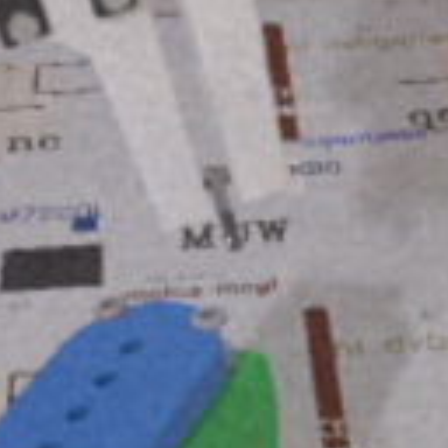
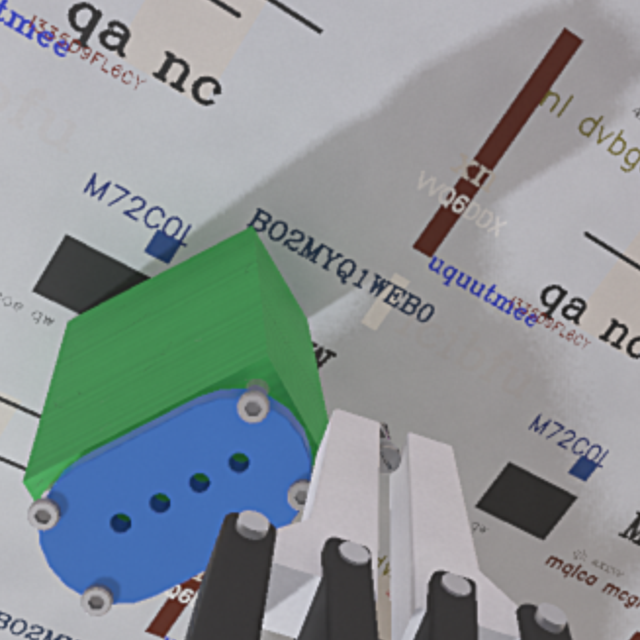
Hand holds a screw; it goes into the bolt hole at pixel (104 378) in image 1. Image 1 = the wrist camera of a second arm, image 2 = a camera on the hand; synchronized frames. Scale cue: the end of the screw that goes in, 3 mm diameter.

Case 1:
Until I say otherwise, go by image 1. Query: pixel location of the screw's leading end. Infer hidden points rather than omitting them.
[236, 247]

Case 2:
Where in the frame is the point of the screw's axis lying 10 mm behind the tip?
[222, 203]

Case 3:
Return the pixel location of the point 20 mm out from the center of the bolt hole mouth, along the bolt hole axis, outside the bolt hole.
[67, 285]

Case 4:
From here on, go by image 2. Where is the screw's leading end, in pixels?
[381, 429]

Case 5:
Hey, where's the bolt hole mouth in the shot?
[199, 483]

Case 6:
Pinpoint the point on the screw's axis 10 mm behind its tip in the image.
[384, 447]

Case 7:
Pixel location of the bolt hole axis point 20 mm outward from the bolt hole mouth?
[186, 526]

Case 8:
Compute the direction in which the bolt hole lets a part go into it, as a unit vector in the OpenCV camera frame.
[-0.05, -0.17, 0.98]

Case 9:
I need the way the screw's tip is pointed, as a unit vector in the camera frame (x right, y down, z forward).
[-0.05, -0.17, 0.98]

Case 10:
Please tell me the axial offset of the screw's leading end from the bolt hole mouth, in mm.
1 mm

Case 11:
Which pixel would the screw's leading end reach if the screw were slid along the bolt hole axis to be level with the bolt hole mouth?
[380, 426]

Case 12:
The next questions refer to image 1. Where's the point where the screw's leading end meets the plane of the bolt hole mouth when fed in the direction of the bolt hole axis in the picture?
[238, 253]

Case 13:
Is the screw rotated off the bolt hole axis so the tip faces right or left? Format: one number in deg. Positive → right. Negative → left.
0

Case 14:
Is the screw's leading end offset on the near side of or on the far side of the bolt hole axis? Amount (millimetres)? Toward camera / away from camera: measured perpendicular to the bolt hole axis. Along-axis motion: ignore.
far side, 25 mm

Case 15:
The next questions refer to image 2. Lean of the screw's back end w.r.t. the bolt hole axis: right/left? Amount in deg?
0 degrees
